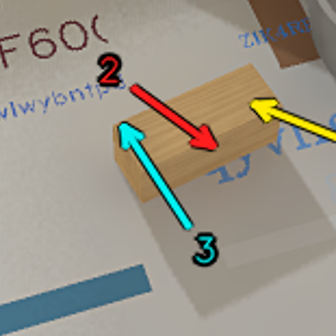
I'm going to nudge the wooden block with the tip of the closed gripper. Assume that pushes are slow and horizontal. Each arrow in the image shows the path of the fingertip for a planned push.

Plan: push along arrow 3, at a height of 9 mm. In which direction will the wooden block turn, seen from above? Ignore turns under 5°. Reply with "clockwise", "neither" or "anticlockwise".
clockwise
